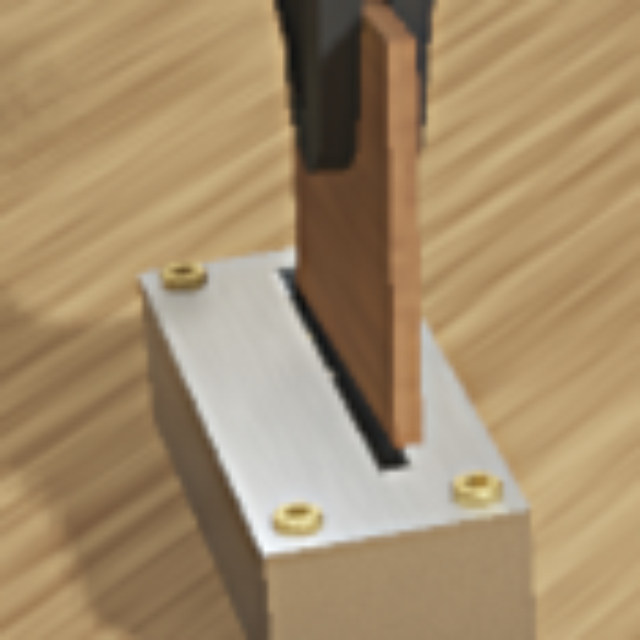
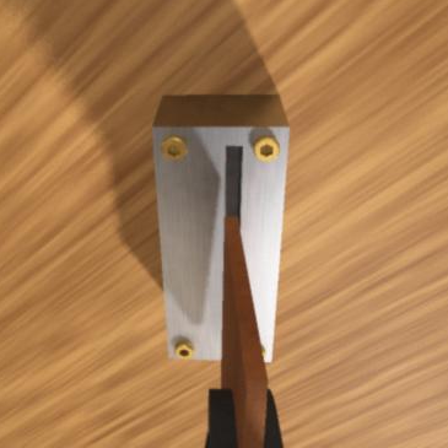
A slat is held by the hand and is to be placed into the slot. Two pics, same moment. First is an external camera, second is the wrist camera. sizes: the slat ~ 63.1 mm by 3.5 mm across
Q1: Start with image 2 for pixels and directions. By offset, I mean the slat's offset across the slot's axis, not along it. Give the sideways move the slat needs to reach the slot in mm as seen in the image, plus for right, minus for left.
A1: +1.5 mm
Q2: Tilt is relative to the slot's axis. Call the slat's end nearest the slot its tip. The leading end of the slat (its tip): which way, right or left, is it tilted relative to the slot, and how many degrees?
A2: Left, 4°
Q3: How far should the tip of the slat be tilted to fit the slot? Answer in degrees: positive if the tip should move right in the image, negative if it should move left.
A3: +4°
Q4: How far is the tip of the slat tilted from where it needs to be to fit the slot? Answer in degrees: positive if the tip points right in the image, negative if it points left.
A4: -4°
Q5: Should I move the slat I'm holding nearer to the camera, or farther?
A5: I should move it nearer.
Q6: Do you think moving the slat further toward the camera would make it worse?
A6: No
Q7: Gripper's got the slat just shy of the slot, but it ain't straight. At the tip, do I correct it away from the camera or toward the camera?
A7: Toward
